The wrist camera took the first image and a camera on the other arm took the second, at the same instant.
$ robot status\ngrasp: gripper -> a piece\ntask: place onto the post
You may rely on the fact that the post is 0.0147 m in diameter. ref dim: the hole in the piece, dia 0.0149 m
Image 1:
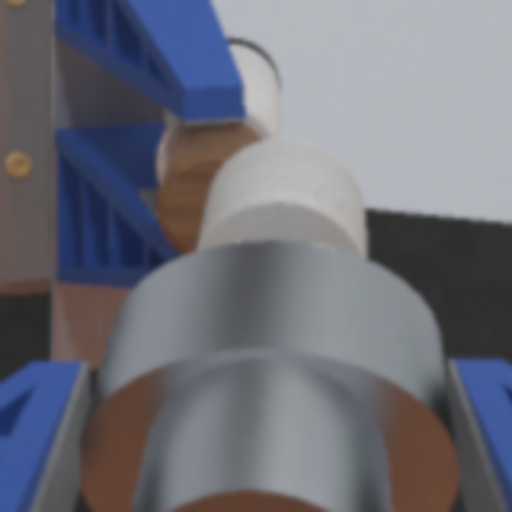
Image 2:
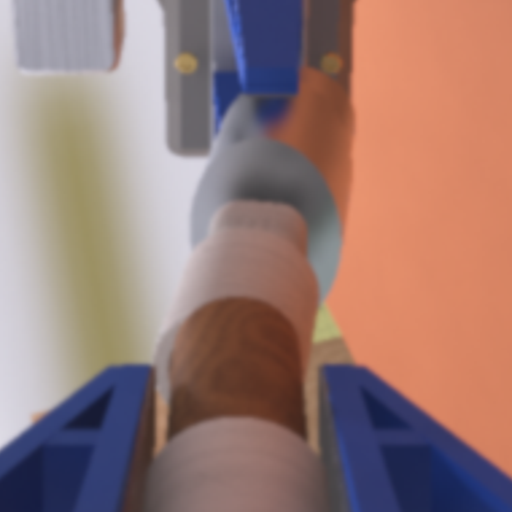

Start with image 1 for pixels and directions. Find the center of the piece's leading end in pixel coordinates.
(285, 211)
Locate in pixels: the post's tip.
(214, 208)
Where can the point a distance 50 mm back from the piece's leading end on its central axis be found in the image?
(265, 469)
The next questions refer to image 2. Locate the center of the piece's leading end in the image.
(226, 376)
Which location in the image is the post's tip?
(237, 346)
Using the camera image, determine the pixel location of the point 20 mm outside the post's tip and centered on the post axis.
(237, 252)
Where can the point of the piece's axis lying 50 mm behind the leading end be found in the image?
(283, 169)
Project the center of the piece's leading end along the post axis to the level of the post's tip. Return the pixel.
(226, 411)
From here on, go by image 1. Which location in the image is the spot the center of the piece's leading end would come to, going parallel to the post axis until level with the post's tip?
(284, 198)
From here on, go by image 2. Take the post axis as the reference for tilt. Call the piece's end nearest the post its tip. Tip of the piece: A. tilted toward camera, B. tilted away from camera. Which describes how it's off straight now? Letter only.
B
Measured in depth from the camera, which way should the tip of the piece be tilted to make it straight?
Toward the camera
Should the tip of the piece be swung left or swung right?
It should be swung right.
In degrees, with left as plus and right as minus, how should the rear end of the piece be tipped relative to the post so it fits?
+10.2°
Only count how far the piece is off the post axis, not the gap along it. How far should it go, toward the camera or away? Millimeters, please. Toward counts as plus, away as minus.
+9 mm
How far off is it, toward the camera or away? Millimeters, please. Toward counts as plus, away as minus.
-9 mm
